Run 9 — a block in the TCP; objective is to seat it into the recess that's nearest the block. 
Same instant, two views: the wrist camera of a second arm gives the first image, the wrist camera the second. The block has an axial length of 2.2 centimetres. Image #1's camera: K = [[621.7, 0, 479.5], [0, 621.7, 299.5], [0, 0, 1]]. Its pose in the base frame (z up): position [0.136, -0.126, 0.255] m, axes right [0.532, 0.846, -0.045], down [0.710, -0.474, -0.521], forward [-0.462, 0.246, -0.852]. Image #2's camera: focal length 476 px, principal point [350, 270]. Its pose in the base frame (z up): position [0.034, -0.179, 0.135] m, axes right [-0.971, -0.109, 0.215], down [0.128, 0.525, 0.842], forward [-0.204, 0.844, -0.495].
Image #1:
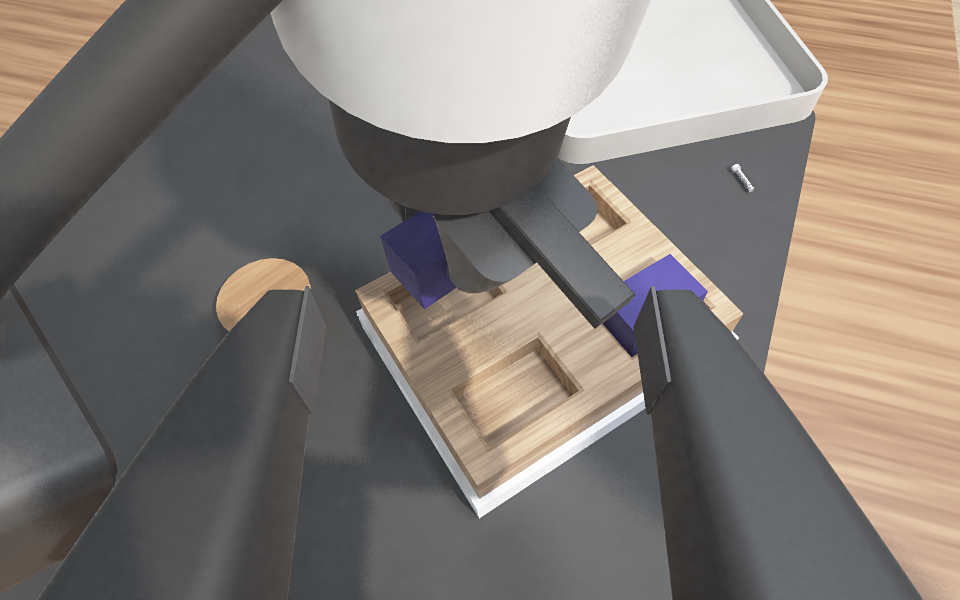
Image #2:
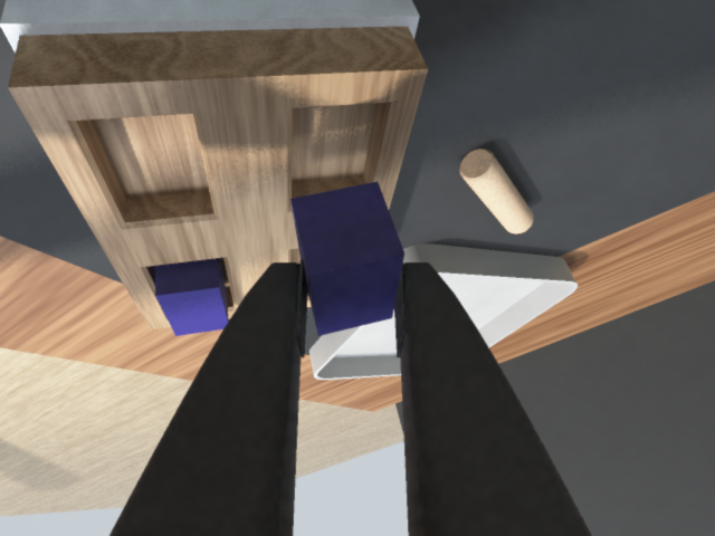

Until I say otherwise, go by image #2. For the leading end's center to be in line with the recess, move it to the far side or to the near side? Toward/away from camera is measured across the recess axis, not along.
Far side
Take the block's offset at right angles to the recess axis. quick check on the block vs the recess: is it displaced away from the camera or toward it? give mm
toward the camera, 1 mm
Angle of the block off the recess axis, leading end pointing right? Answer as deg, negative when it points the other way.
-2
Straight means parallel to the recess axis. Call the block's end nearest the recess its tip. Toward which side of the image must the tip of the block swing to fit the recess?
Right
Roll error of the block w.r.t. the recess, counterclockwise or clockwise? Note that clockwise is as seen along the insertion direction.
Counterclockwise
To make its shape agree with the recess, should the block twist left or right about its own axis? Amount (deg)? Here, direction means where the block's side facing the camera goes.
Right, 6 deg
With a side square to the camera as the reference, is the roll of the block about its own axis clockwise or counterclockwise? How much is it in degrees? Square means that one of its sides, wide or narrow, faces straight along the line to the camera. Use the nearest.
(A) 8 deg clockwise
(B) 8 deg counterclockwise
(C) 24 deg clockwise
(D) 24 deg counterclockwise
A
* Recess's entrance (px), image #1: [444, 291]
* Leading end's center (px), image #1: [445, 265]
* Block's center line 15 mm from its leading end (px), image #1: [440, 241]
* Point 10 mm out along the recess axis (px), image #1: [442, 278]
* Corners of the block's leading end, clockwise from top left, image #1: [391, 272], [464, 225], [499, 258], [424, 309]
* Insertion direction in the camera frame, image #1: [0.04, 0.52, 0.85]
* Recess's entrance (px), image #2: [337, 162]
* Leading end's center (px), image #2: [336, 230]
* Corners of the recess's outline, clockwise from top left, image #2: [292, 111], [391, 105], [370, 201], [292, 209]
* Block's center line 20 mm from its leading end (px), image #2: [354, 292]
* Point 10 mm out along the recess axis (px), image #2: [343, 187]
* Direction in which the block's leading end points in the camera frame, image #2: [-0.25, -0.84, 0.49]
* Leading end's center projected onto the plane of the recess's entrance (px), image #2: [319, 163]
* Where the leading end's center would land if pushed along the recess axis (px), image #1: [451, 300]
